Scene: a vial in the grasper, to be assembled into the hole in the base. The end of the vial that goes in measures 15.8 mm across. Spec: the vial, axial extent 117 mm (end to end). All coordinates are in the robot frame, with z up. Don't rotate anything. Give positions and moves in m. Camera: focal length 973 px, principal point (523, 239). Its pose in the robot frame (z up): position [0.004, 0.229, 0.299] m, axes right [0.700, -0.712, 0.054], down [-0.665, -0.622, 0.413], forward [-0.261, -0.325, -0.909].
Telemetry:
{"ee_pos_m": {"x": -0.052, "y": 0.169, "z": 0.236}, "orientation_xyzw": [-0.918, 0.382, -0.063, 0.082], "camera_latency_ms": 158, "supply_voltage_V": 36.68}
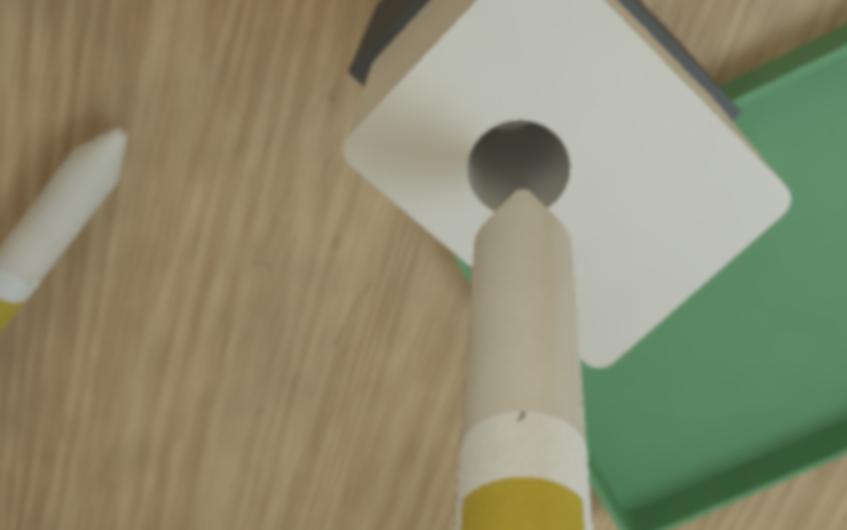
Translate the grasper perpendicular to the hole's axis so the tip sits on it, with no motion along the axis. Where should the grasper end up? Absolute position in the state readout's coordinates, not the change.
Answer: {"x": -0.051, "y": 0.171, "z": 0.236}
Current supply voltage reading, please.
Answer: 36.68 V
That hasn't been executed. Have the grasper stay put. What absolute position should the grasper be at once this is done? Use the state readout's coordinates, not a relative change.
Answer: {"x": -0.052, "y": 0.169, "z": 0.236}
